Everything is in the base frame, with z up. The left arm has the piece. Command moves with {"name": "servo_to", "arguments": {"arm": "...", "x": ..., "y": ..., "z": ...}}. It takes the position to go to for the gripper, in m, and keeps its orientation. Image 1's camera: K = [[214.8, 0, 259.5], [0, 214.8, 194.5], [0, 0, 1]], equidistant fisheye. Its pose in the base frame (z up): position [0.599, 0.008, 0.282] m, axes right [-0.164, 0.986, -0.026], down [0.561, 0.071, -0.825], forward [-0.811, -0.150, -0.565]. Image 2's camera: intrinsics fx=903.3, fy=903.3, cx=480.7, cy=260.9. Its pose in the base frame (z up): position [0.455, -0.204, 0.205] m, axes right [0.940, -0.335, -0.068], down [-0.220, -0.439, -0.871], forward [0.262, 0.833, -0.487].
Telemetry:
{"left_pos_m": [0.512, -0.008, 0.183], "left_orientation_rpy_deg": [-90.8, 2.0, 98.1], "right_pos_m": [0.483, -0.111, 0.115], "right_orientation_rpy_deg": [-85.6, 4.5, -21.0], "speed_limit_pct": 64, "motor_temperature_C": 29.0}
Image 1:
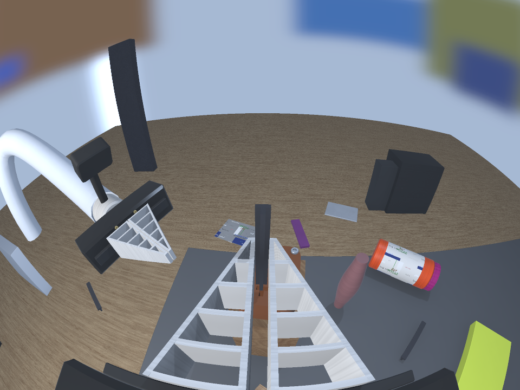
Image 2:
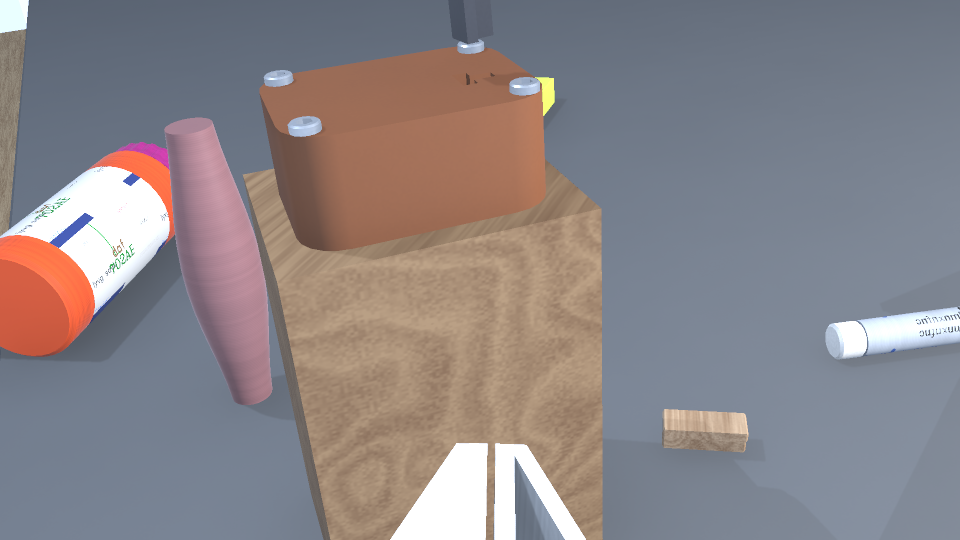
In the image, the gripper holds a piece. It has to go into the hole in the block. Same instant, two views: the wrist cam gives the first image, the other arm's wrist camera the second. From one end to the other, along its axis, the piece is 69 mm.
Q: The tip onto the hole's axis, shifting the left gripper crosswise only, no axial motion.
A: {"name": "servo_to", "arguments": {"arm": "left", "x": 0.511, "y": -0.008, "z": 0.183}}

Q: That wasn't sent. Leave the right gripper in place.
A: {"name": "servo_to", "arguments": {"arm": "right", "x": 0.483, "y": -0.111, "z": 0.115}}
